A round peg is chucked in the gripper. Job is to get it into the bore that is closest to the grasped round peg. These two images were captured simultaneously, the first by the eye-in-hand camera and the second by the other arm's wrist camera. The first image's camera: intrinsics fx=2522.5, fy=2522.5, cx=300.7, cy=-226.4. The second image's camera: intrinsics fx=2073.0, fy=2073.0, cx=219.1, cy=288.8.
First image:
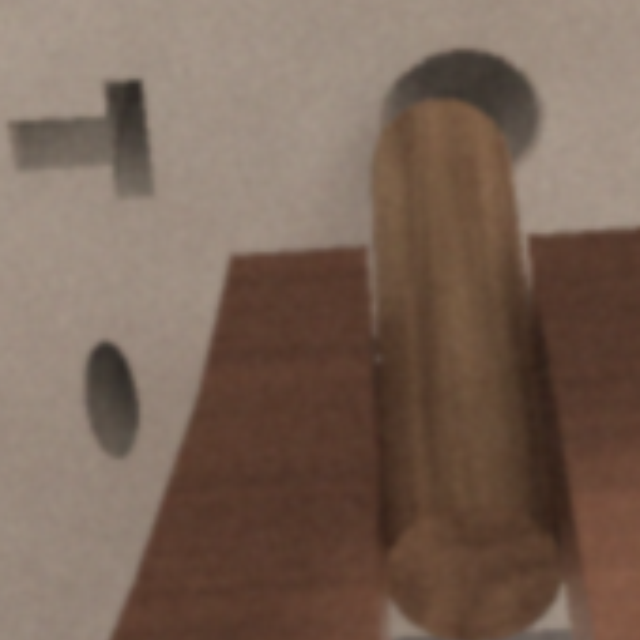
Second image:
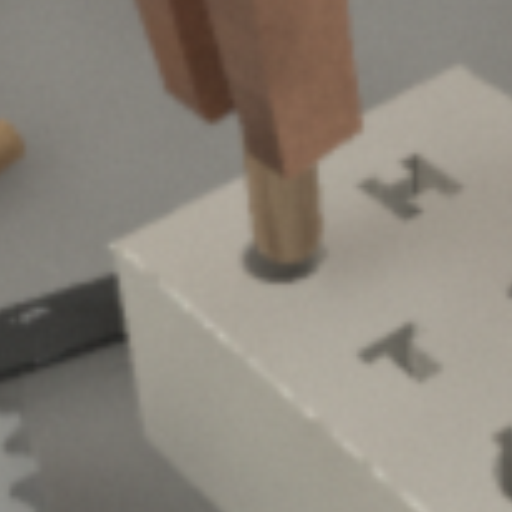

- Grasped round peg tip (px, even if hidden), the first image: (438, 132)
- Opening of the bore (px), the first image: (462, 120)
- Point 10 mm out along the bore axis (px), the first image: (473, 224)
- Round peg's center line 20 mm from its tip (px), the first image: (457, 360)
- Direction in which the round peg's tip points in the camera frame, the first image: [0.01, -0.42, 0.91]
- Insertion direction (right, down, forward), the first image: [0.00, -0.42, 0.91]
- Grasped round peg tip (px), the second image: (289, 254)
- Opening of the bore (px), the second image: (282, 255)
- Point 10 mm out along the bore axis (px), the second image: (275, 183)
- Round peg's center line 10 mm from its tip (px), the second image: (282, 181)
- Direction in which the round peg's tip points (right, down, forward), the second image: [0.10, 0.75, 0.65]
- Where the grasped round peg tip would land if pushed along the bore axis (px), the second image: (290, 261)
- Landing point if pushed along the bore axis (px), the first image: (437, 122)

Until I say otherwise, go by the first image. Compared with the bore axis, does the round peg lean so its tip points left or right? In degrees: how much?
0 deg

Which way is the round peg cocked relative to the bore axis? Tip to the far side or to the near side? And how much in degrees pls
0 deg

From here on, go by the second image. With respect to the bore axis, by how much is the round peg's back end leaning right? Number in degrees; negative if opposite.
0
